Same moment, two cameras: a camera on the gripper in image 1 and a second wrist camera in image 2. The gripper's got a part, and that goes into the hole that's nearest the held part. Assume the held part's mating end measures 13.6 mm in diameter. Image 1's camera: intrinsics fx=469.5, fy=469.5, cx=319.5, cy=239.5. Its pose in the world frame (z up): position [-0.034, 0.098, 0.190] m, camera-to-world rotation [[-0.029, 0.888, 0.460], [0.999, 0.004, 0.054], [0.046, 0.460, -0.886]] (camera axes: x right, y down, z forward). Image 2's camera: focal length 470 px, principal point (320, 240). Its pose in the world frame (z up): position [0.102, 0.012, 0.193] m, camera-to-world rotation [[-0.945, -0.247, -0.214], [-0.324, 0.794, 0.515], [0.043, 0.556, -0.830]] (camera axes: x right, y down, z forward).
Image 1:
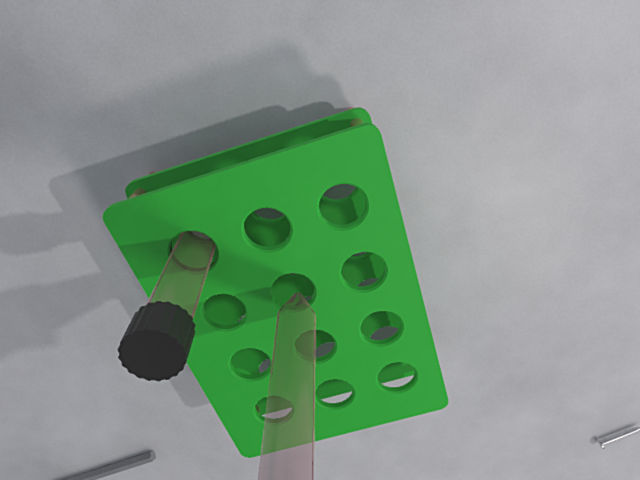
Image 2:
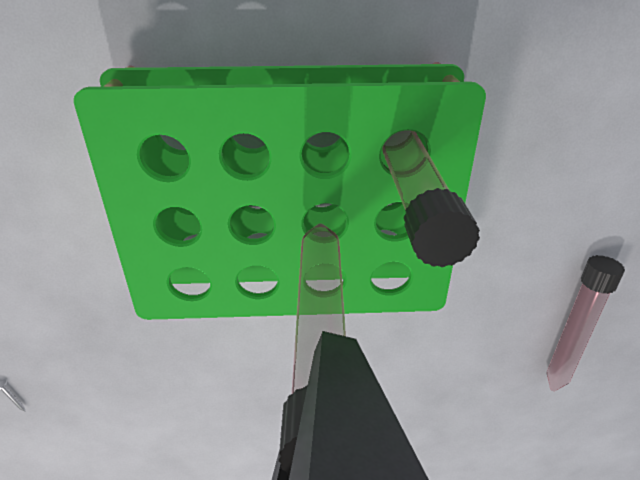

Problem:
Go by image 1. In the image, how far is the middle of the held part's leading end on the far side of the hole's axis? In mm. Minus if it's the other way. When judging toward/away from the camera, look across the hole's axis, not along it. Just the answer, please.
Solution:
1.2
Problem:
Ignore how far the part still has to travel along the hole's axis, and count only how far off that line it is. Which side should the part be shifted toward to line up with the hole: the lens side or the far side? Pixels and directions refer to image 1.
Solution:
the lens side
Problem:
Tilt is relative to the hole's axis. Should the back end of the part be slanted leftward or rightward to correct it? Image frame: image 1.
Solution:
It should be slanted rightward.
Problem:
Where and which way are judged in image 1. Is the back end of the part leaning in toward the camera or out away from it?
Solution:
away
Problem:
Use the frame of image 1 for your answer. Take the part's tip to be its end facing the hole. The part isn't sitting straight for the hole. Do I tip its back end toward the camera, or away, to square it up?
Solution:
Toward
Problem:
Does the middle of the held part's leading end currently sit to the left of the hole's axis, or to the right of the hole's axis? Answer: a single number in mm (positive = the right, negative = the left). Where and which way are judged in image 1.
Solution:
2.0
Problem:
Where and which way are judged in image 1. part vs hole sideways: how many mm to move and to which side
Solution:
2.0 mm, left
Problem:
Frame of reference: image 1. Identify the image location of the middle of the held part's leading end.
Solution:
(297, 296)
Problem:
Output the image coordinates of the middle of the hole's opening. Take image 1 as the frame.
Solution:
(292, 293)
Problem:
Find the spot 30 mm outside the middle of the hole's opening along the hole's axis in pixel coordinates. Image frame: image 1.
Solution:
(292, 346)
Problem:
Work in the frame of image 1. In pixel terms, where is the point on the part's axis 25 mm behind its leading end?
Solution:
(294, 342)
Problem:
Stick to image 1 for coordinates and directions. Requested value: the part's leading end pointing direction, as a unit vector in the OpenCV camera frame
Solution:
[0.00, -0.51, 0.86]
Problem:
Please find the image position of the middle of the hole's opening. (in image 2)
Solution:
(325, 223)
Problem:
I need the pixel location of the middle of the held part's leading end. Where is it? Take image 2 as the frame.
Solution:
(320, 227)
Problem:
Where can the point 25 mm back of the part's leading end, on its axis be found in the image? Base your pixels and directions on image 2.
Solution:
(320, 263)
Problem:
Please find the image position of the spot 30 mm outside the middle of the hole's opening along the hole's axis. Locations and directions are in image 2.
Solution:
(330, 272)
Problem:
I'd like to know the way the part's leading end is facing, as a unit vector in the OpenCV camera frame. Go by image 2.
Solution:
[0.00, -0.50, 0.86]
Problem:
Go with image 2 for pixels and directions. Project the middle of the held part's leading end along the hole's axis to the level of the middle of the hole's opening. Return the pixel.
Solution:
(320, 226)
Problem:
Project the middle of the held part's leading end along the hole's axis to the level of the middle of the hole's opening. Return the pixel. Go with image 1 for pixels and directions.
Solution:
(297, 295)
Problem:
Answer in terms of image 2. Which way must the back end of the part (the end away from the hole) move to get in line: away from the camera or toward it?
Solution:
Away from the camera
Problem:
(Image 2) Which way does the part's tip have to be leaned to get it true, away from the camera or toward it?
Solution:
Toward
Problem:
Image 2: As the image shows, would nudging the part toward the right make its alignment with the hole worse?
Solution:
No
